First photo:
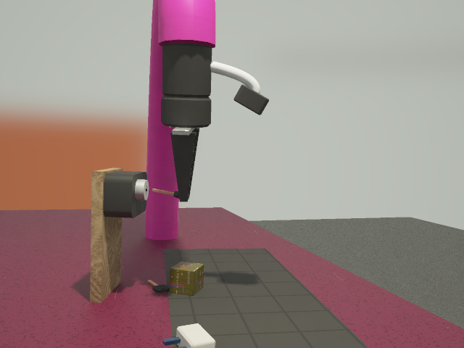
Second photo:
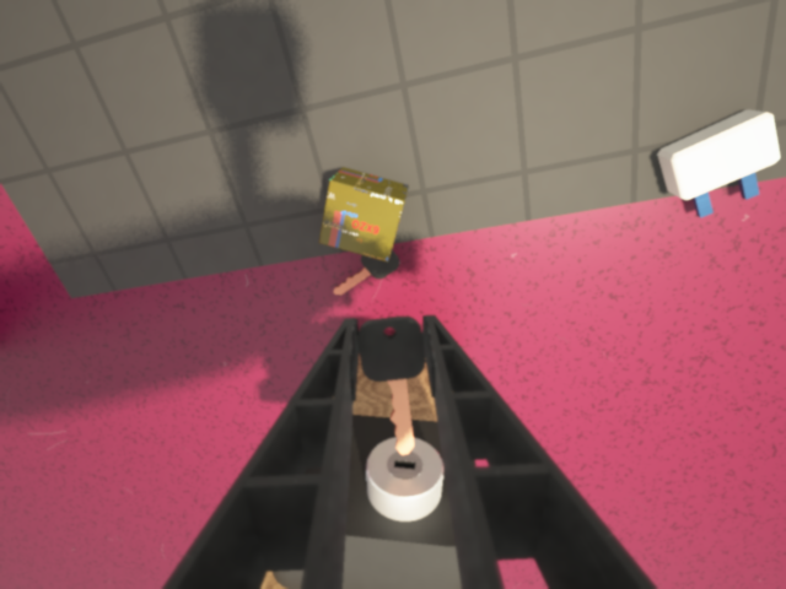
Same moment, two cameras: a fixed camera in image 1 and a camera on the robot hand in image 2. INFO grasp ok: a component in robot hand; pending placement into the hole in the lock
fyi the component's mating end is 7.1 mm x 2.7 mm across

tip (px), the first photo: (152, 189)
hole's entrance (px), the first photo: (146, 190)
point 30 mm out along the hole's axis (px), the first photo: (168, 191)
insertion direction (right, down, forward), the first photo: [-1.00, -0.04, 0.04]
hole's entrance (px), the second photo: (404, 464)
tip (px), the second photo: (404, 451)
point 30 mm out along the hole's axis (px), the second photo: (406, 401)
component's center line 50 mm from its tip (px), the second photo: (388, 319)
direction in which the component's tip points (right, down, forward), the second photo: [0.11, 0.95, 0.29]
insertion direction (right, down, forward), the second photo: [-0.01, 0.88, 0.47]
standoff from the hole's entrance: 7.8 mm
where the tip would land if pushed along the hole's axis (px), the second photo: (404, 467)
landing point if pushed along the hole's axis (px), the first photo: (146, 189)
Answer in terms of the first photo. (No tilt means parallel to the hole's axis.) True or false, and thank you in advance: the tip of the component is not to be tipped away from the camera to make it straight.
False
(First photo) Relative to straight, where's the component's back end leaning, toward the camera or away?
It's leaning away from the camera.
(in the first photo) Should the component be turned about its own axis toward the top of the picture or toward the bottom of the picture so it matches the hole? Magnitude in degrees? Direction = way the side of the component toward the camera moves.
up, 8 degrees
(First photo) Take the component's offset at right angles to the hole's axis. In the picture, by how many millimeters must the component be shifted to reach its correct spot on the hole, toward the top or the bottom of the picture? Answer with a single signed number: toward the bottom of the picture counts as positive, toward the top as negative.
+1.1 mm
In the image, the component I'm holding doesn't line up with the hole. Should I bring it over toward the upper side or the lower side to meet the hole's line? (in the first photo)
lower
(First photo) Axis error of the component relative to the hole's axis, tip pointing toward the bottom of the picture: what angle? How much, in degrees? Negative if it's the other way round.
-9
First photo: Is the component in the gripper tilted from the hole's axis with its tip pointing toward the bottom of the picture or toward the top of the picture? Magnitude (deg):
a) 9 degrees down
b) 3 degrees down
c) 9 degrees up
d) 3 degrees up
c
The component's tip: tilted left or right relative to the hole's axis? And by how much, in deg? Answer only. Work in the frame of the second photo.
right, 8 degrees
